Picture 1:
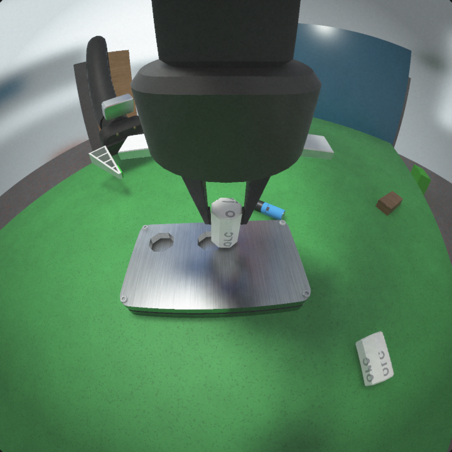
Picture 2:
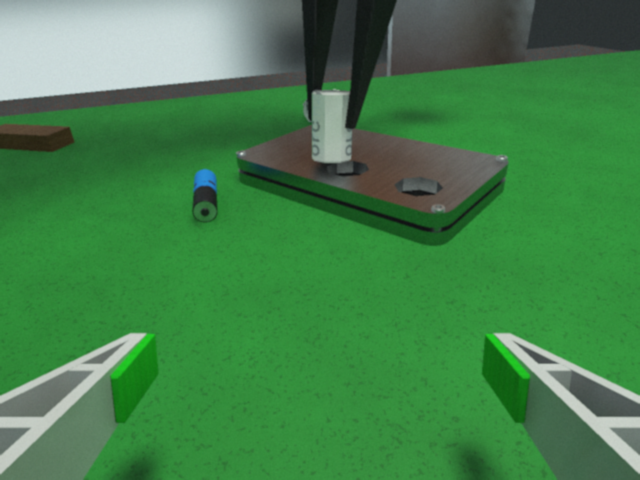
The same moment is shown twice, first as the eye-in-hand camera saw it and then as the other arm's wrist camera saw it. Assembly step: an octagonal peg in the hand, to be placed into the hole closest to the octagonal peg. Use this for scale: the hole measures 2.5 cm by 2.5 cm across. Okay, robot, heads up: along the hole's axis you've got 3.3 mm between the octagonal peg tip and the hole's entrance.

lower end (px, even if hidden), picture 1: [224, 237]
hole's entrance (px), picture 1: [210, 240]
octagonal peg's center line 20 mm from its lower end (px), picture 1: [225, 224]
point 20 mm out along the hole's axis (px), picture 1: [209, 225]
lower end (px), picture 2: [331, 159]
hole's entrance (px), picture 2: [347, 168]
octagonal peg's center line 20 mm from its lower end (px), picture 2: [331, 126]
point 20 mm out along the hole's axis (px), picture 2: [347, 136]
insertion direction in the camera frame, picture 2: [0.04, 0.86, 0.51]
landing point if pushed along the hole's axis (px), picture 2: [331, 164]
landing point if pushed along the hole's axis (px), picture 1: [224, 239]
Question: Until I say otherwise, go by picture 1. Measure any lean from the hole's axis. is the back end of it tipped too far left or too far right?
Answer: right
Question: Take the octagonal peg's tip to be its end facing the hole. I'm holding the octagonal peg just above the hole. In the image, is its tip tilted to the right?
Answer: No
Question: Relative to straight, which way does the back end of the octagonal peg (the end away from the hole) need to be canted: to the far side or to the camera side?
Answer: Far side
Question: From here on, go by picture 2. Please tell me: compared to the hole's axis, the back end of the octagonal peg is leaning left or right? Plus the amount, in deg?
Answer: 3 degrees right
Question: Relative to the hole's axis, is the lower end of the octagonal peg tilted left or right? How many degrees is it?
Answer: 3 degrees left
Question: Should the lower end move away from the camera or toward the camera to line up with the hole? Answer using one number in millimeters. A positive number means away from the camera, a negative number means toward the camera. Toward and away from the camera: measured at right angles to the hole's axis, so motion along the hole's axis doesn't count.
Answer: -8
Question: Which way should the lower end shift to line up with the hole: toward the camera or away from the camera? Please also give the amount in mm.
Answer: 8 mm toward
